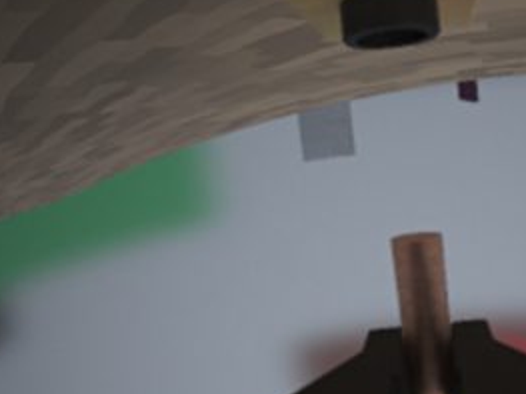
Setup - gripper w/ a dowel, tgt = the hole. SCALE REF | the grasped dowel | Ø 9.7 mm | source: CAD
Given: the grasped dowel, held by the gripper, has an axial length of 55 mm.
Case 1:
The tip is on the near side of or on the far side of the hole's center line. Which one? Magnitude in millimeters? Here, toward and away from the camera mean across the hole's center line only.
Far side, 11 mm
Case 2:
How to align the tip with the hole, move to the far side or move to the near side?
Near side
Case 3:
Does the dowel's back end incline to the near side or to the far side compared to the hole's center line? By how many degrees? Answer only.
0.0°
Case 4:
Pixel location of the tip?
(416, 236)
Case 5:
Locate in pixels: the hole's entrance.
(391, 38)
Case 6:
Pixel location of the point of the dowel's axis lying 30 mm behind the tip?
(432, 381)
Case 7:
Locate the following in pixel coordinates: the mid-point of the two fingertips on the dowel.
(431, 358)
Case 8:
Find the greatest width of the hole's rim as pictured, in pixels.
73 px
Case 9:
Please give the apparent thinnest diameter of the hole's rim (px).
17 px
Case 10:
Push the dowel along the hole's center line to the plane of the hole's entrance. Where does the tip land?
(396, 52)
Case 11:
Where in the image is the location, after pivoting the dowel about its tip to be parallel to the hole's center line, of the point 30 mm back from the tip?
(432, 381)
